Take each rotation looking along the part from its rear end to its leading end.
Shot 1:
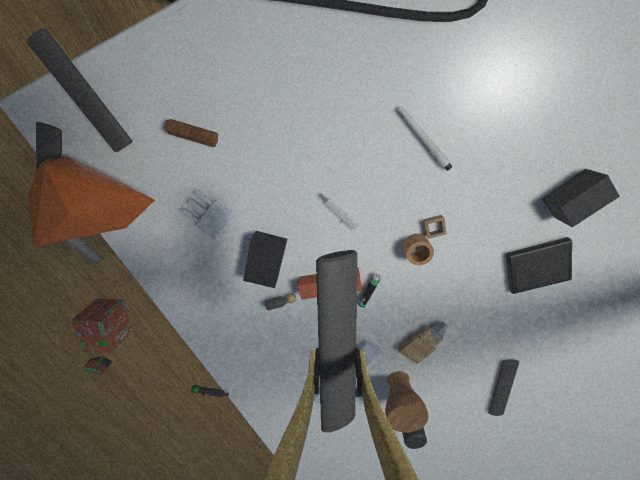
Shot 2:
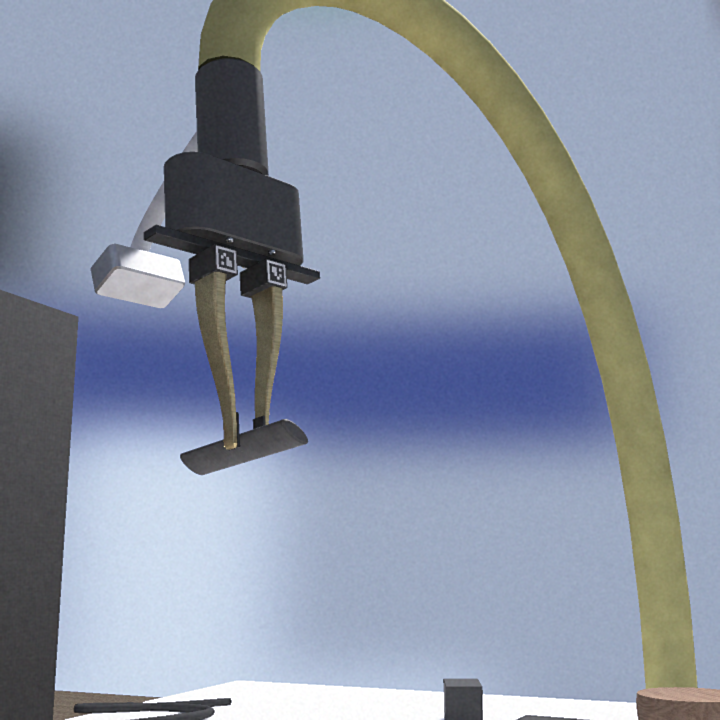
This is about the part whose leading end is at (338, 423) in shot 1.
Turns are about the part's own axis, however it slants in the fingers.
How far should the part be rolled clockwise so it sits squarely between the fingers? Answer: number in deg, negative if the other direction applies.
31
